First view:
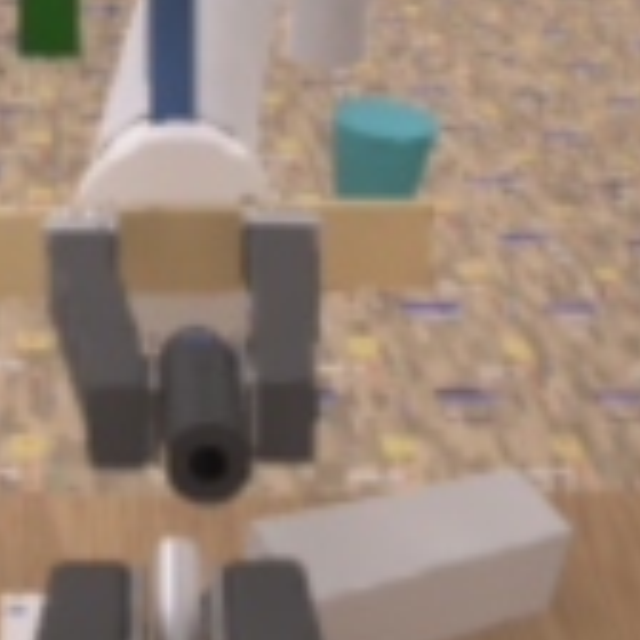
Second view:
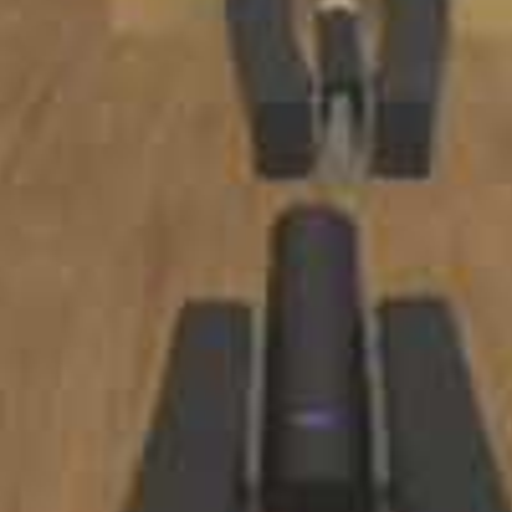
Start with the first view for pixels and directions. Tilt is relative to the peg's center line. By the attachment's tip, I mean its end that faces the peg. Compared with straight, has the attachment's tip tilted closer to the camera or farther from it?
Closer to the camera.
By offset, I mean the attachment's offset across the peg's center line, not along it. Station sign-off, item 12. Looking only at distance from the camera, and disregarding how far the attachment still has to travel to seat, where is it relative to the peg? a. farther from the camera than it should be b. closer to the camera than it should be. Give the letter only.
a
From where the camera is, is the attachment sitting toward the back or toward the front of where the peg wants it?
back
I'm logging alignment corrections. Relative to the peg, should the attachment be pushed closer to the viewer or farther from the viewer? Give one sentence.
It should be pushed closer to the viewer.
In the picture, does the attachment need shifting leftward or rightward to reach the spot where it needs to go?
It needs shifting leftward.
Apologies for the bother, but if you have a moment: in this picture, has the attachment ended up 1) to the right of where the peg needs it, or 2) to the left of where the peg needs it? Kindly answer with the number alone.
1
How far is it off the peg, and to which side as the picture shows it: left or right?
4 mm to the right
